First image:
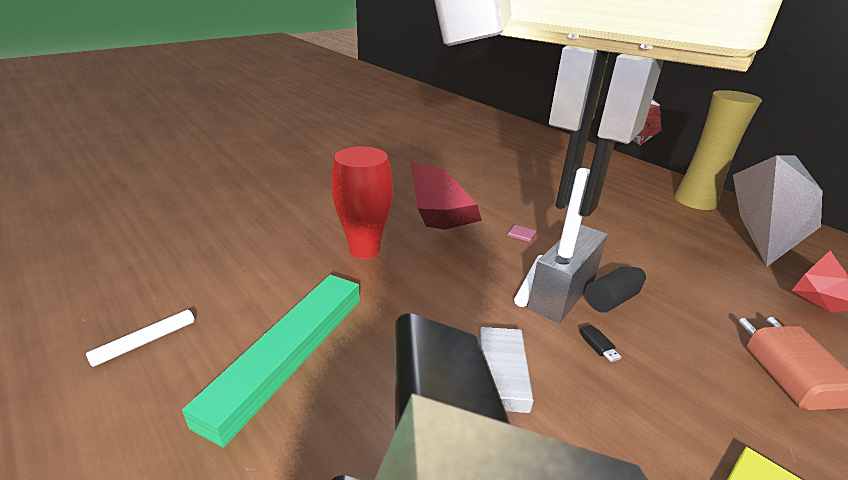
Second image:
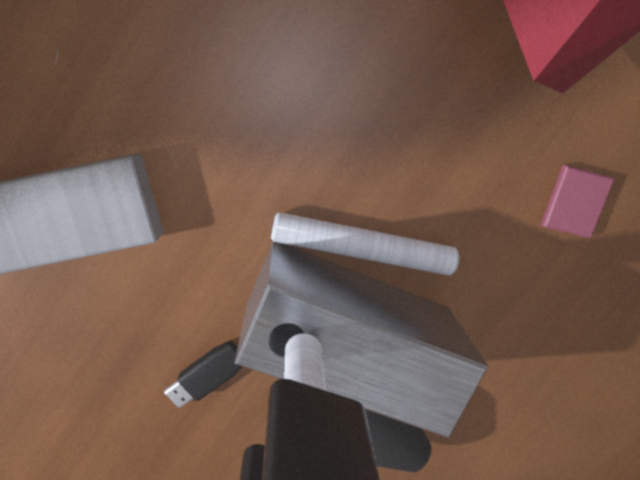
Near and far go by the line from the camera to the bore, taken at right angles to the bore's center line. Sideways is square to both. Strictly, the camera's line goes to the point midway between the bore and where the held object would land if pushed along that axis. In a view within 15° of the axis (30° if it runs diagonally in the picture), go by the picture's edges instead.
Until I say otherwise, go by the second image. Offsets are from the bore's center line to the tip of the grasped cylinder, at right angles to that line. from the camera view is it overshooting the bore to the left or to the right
to the right

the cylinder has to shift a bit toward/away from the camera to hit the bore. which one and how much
toward, 1.3 mm
